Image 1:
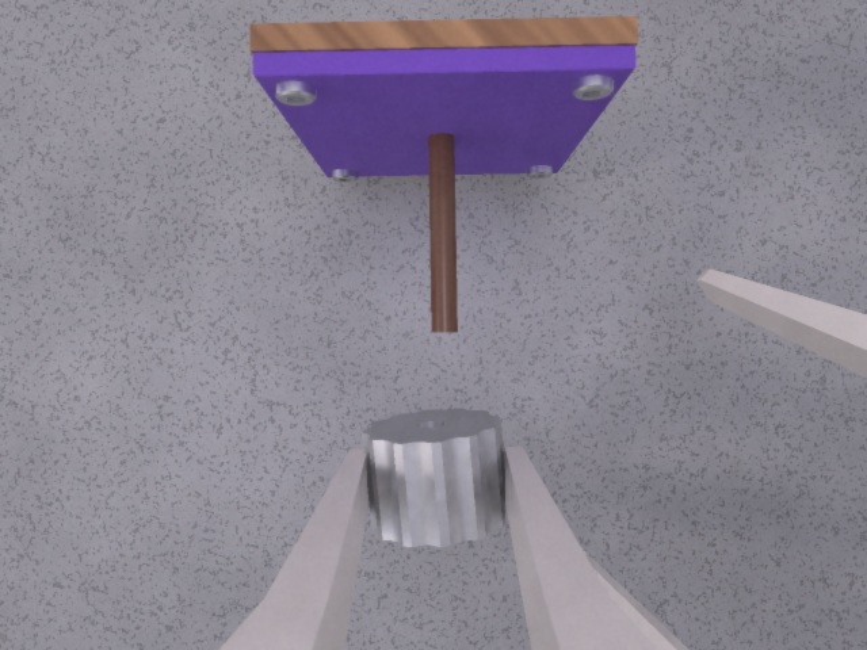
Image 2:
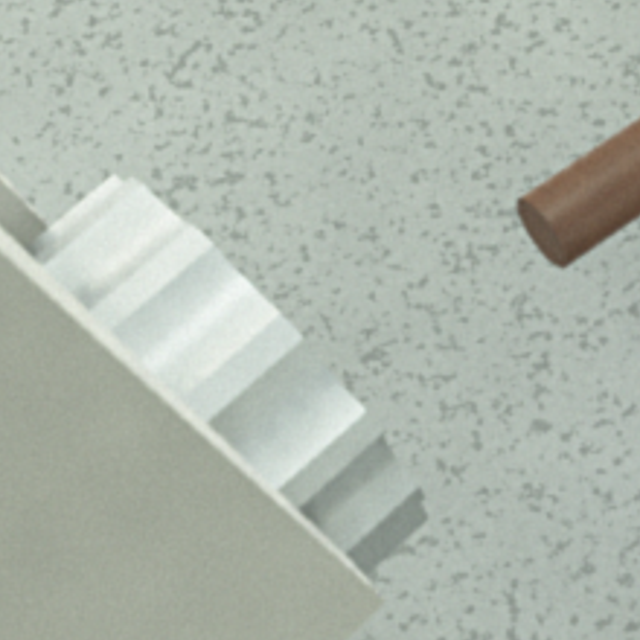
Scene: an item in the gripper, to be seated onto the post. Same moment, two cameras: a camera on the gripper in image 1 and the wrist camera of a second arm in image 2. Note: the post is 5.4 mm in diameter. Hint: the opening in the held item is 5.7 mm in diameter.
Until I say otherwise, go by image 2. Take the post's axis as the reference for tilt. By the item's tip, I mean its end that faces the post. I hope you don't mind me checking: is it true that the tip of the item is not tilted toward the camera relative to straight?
No

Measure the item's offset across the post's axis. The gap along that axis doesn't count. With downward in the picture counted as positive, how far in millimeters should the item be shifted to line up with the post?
+3.2 mm

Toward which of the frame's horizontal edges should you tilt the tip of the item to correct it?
Toward the bottom edge

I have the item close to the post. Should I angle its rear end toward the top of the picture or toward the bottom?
Top
